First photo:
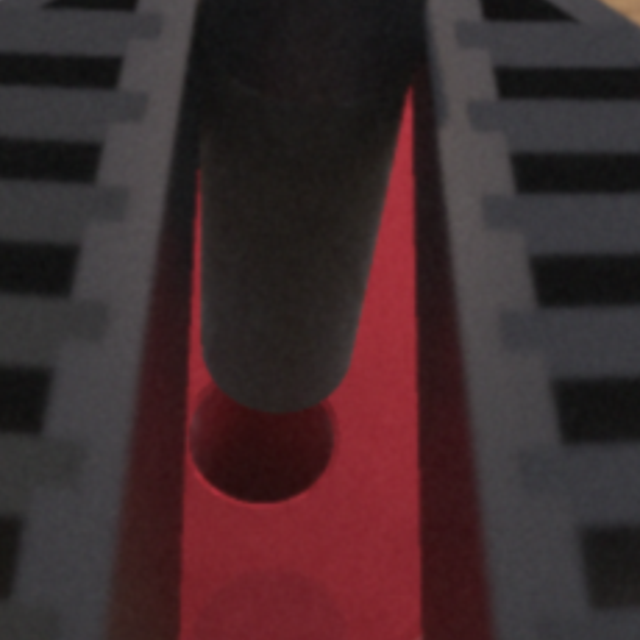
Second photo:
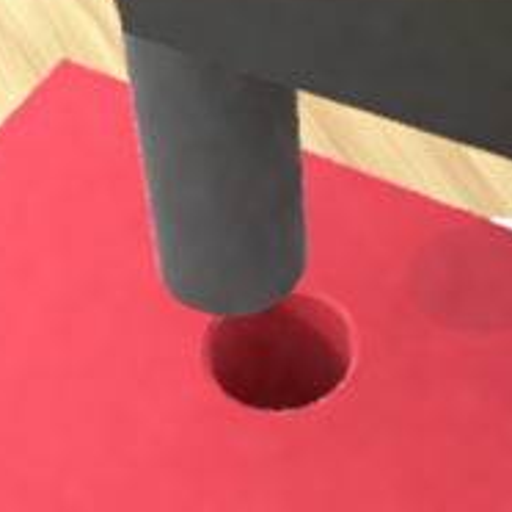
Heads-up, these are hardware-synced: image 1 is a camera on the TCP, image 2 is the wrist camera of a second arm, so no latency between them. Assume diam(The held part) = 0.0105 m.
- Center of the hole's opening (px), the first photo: (261, 435)
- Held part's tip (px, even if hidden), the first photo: (276, 347)
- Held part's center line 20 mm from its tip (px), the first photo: (292, 192)
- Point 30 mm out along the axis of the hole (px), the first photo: (261, 221)
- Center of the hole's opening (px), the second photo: (280, 346)
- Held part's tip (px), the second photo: (233, 261)
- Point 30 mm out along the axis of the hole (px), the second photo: (249, 55)
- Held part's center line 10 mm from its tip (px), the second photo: (222, 161)
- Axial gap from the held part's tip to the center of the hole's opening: 10 mm
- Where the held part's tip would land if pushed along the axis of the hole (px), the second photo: (244, 345)
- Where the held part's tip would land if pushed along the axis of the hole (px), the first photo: (275, 405)
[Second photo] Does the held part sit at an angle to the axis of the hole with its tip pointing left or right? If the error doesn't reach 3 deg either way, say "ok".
ok
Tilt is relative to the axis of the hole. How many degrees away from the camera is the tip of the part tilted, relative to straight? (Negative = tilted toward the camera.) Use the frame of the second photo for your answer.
-2.1°
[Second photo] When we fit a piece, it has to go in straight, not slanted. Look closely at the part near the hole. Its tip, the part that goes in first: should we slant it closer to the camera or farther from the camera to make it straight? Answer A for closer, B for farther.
B
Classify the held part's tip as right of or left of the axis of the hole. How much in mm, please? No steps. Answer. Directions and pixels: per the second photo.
3 mm left
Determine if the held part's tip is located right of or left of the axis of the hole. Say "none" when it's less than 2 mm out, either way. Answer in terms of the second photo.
Left
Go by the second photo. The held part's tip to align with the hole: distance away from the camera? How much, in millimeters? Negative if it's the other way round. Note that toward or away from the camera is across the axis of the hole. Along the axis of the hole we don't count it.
-1
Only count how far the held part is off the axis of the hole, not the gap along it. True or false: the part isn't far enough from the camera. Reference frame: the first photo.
False
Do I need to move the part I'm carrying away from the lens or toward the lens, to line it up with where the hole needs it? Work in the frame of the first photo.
I need to move it toward the lens.
